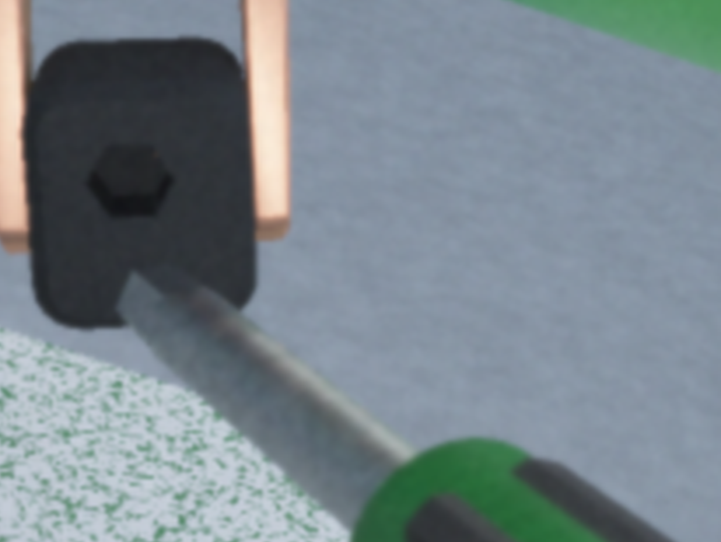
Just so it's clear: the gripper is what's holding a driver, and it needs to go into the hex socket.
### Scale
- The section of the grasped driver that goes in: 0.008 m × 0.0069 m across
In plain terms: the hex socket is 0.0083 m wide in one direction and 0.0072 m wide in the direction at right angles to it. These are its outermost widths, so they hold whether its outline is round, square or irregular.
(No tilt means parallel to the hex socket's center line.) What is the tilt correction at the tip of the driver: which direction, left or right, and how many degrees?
Right, 17.9°

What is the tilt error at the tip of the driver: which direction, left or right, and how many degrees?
Left, 17.9°

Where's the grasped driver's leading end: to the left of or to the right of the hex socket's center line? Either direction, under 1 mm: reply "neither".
Right

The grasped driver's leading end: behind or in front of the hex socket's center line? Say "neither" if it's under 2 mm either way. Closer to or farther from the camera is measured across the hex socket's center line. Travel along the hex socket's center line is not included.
Behind

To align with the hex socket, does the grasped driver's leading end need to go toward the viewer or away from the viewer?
Toward
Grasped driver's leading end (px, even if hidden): [155, 299]
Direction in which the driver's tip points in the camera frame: [-0.55, -0.23, 0.80]

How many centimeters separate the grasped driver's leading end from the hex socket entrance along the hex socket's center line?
Can't tell exactly from nearly end-on: probably 0.6 to 2.8 cm. A look from the side would help.
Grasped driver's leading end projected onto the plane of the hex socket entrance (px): [156, 271]
